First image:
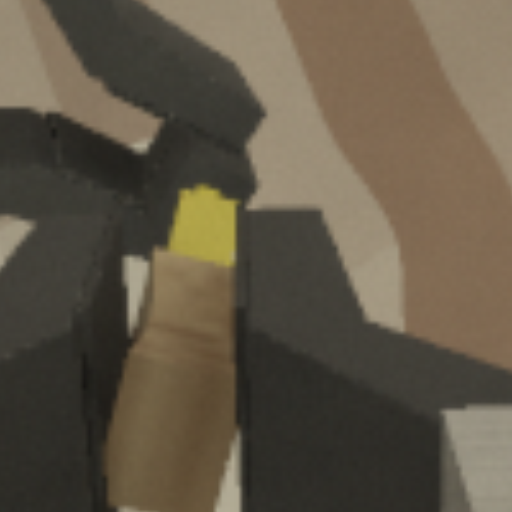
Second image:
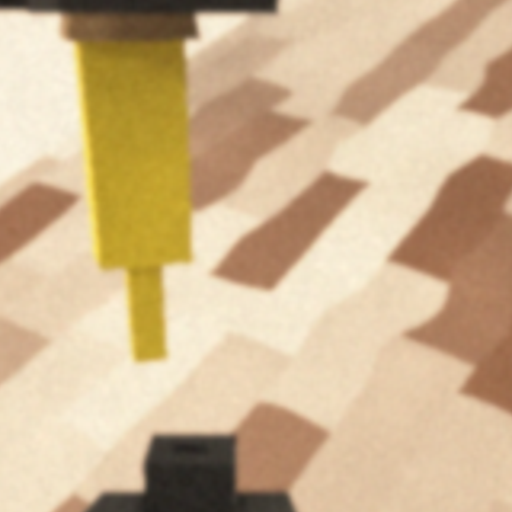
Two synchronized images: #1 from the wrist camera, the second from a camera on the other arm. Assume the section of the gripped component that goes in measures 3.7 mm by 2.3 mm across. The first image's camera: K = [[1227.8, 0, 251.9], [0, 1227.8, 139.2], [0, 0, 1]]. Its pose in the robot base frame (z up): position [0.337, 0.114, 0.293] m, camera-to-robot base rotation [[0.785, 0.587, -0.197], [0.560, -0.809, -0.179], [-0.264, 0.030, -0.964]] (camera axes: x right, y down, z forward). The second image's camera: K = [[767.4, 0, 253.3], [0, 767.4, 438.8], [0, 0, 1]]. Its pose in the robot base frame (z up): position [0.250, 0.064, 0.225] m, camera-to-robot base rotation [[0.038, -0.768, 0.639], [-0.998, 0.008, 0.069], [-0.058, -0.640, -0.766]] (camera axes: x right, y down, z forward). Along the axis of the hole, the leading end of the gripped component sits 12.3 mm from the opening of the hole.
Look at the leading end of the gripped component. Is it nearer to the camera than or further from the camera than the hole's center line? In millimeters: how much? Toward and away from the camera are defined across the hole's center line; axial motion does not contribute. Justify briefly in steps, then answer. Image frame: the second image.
The second image: tip at (149, 357), hole at (191, 447)
The first image: tip at (203, 203), hole at (203, 205)
Let g be the gap along the axis, d the offset away from the second image's camera, and s the offset to the right in the second image
s ≈ -4.4 mm
In the second image it looks 10.1 mm out along the axis: 0.92 g + 0.39 d + 0.01 s = 10.1
In the first image it looks 0.0 mm across the axis (right is positive): 0.82 d - 0.57 s = 0.0
Solving: g = 12.3 mm, d = -3.1 mm
Answer: 3.1 mm nearer
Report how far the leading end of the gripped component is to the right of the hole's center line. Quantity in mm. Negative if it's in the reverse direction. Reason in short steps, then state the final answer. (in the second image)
Tip at (149, 357), hole at (191, 447)
Gap along the axis ≈ 12.3 mm
Pushed straight in, it lands at (154, 459)
Its miss has a component of 37.4 px to the left
Scale that way ≈ 8.48 px/mm
Offset = 37.4 / 8.48 = 4.4 mm
Answer: -4.4
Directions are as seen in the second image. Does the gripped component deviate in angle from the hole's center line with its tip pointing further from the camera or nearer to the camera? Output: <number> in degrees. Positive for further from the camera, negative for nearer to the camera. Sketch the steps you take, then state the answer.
If it were straight, the gripped component would be seen about 74° from end-on
It's seen about 66° from end-on
Its back end leans 74 - 66 = 8° nearer to the camera, so its tip points further from the camera
Answer: +8
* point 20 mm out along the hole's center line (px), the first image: (219, 277)
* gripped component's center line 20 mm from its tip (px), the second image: (136, 169)
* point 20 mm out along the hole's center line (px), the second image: (186, 281)
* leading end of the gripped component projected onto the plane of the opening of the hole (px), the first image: (195, 163)
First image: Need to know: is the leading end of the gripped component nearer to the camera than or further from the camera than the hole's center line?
nearer
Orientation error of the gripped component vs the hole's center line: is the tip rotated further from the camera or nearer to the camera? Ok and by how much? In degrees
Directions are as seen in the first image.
5° further
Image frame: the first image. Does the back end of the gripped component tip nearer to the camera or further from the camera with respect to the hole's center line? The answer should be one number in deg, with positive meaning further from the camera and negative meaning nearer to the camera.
-5
